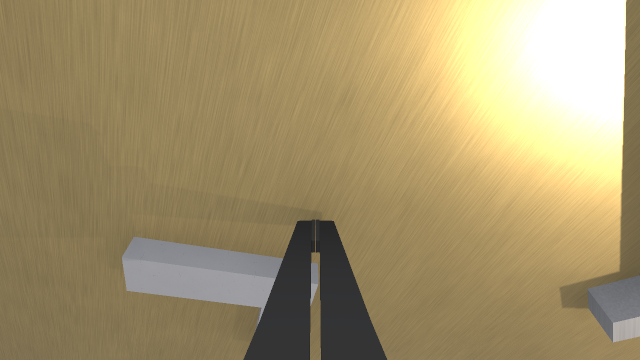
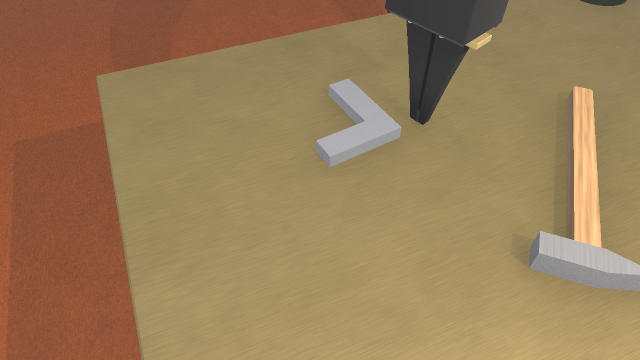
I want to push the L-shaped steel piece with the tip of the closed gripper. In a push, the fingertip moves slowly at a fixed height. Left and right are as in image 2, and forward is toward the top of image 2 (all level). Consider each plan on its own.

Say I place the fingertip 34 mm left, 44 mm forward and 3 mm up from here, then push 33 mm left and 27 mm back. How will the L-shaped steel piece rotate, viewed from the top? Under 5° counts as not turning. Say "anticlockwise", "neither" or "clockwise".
anticlockwise

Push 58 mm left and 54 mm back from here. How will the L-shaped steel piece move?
It slides, and turns clockwise by about 40° (seen from above).

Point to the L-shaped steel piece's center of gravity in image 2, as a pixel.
(357, 122)

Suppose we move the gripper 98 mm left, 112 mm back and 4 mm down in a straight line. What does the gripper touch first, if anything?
The L-shaped steel piece

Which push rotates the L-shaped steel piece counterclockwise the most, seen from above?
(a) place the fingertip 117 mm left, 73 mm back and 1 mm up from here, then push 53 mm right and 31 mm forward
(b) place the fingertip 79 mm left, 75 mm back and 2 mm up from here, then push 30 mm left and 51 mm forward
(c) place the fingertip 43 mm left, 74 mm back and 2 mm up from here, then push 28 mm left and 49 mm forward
(a)

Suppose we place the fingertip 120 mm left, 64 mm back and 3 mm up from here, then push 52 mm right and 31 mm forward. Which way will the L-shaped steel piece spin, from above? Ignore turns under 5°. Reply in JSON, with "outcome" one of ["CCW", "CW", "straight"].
{"outcome": "CCW"}
